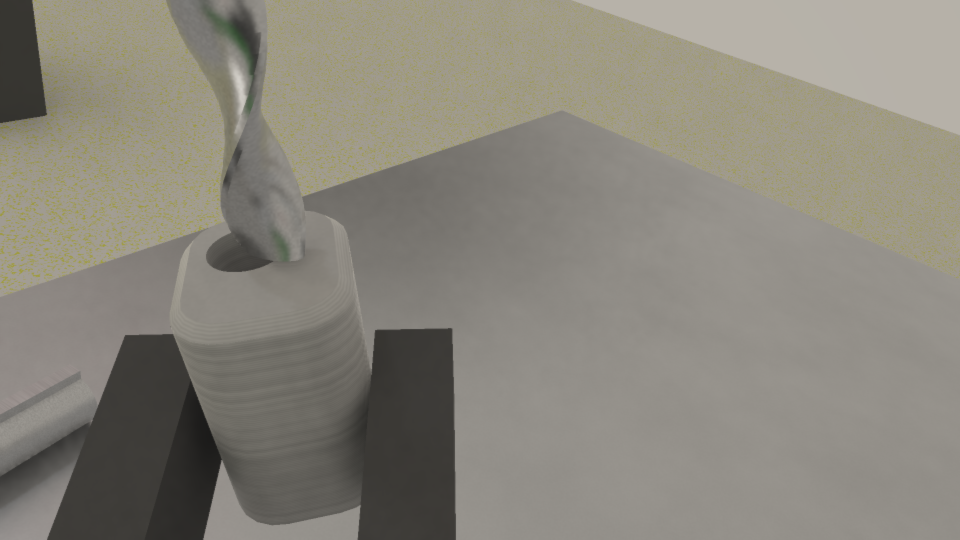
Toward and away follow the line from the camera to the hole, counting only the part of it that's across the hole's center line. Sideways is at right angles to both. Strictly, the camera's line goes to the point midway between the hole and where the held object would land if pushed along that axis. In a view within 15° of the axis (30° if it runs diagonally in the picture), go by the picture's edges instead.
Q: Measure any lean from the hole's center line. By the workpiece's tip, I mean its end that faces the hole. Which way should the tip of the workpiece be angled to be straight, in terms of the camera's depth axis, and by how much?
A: Away from the camera, 3°

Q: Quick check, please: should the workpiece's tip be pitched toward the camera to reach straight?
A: No

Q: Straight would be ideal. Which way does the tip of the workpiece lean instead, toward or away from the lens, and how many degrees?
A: Toward the lens, 3°

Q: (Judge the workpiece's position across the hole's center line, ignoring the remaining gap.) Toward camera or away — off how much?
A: 2.5 mm toward the camera.

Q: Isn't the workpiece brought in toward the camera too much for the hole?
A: Yes

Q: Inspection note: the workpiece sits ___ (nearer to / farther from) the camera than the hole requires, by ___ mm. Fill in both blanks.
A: Nearer to, 2.5 mm

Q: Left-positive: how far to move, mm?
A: 3.3 mm
